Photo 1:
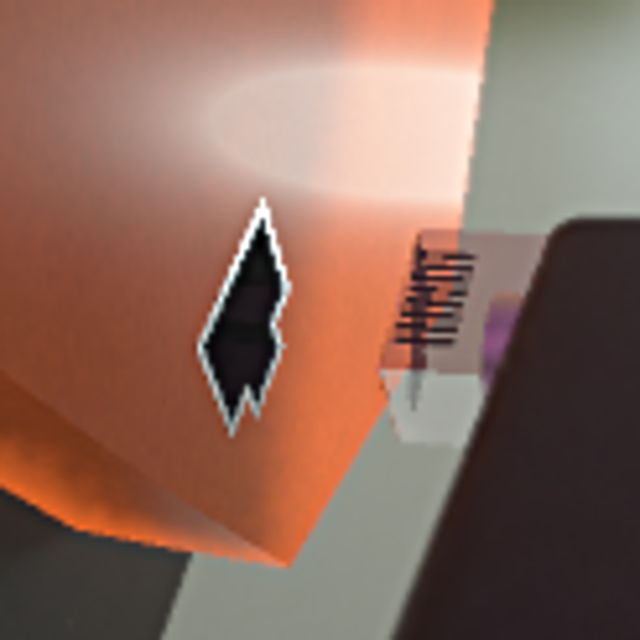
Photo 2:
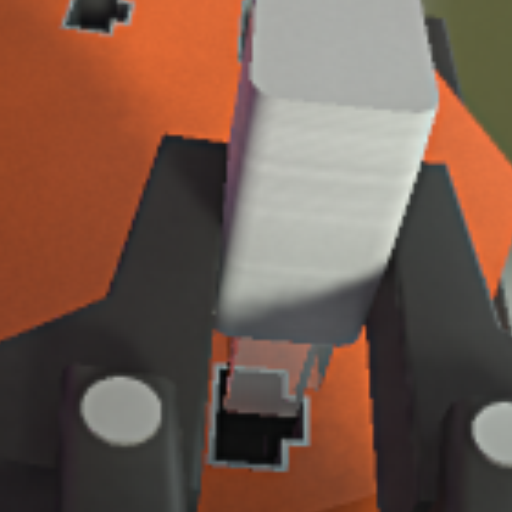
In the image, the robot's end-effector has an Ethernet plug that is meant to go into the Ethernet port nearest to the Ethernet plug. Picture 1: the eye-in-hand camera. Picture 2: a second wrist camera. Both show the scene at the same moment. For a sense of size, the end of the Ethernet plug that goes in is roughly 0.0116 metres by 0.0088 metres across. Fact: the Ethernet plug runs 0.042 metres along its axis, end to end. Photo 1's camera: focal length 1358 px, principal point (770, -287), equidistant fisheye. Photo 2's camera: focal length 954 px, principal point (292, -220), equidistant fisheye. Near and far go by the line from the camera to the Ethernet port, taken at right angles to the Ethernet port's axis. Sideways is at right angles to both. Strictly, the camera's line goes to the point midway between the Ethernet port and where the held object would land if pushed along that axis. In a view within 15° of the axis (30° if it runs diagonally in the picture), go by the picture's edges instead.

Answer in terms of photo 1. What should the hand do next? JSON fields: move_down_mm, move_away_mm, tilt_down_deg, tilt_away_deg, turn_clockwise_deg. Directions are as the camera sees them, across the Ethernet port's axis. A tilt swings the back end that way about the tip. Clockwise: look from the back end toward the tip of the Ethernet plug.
{"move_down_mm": 0.0, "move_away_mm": 0.0, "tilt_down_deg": 0, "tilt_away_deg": 0, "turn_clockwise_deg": 0}
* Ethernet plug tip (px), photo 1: (406, 332)
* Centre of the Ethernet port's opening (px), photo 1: (246, 316)
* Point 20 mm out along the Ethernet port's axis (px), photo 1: (571, 342)
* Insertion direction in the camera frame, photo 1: [-1.00, 0.00, 0.00]
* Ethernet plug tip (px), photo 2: (261, 366)
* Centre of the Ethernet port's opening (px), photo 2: (249, 416)
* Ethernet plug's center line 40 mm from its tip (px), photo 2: (338, 54)
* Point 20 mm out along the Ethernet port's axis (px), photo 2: (275, 309)
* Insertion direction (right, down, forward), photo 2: [-0.15, 0.92, 0.36]
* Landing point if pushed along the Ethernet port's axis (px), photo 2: (249, 416)
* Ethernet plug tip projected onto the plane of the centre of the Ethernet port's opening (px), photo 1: (246, 316)
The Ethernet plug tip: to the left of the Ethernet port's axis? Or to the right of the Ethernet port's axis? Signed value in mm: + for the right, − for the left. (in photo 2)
0.0
